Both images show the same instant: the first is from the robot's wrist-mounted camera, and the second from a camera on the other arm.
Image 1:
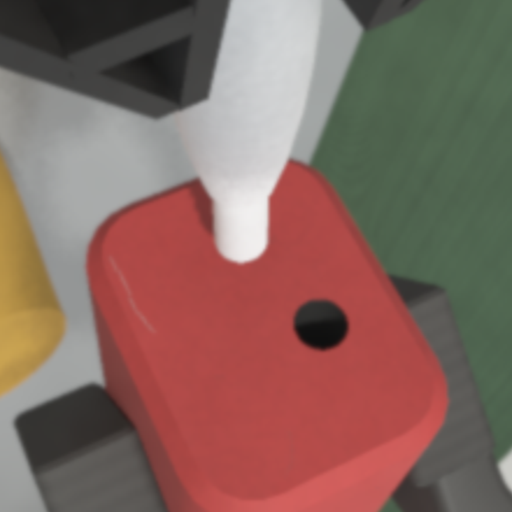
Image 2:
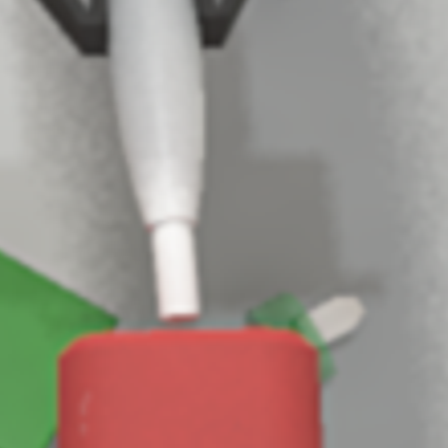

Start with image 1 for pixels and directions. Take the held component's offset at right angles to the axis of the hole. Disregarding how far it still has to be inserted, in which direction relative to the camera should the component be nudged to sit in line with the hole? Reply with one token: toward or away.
toward
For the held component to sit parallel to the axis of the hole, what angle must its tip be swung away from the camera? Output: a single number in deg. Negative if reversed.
-1
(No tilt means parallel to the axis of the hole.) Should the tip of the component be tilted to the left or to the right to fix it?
The tip should be tilted to the left.
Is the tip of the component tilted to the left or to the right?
The tip is tilted to the right.
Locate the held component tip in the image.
(241, 239)
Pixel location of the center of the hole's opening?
(320, 324)
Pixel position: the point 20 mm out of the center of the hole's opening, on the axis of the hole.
(361, 201)
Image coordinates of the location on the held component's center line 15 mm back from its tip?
(238, 133)
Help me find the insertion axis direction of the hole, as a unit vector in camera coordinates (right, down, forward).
[-0.07, 0.48, 0.87]
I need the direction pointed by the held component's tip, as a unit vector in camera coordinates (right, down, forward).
[0.00, 0.48, 0.88]
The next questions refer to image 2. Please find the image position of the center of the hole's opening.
(226, 353)
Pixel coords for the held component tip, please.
(180, 318)
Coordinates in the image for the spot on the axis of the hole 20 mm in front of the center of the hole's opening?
(219, 148)
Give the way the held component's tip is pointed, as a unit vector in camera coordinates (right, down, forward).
[0.09, 0.97, -0.24]
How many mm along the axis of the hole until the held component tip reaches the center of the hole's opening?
5 mm
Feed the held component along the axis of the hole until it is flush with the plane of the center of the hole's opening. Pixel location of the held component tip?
(181, 368)
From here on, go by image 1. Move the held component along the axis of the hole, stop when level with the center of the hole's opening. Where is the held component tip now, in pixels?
(237, 268)
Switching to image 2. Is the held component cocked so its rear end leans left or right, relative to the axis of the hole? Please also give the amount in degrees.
4° left
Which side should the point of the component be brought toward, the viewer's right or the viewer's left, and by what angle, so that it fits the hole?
The viewer's left, 4°
